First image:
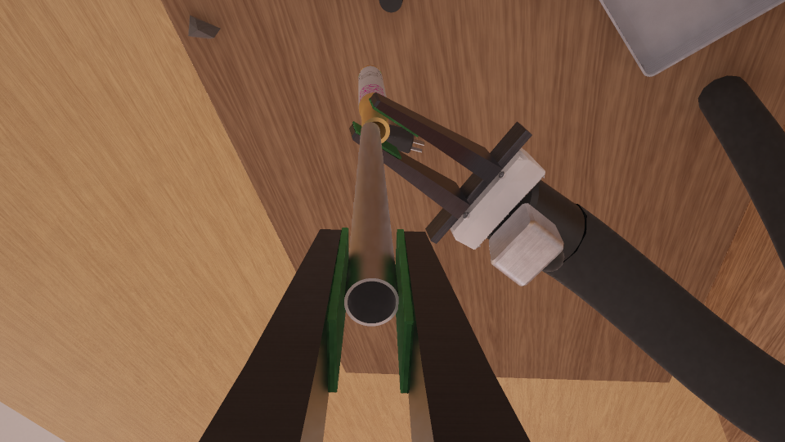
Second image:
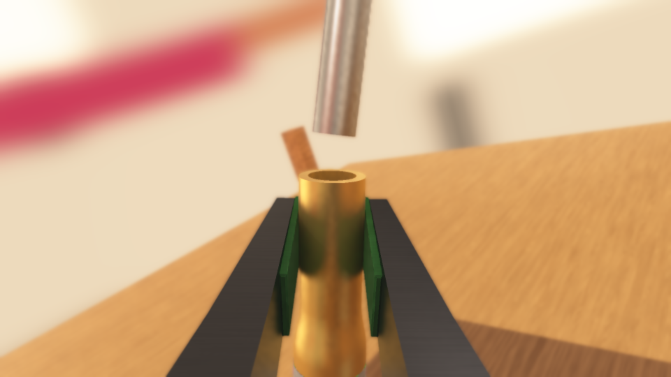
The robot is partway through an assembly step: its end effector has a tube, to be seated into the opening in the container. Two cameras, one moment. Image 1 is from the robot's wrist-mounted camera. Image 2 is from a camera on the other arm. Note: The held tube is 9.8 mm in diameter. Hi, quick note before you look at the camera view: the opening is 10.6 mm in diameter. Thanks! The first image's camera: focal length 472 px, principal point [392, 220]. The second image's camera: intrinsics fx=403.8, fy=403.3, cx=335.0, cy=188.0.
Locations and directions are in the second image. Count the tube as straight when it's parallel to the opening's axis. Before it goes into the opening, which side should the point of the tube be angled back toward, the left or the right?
It should be angled back toward the right.

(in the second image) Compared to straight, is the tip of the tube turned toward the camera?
Yes

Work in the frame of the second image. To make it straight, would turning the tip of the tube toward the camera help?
No

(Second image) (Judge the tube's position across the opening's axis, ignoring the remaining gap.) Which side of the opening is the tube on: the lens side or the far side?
the far side
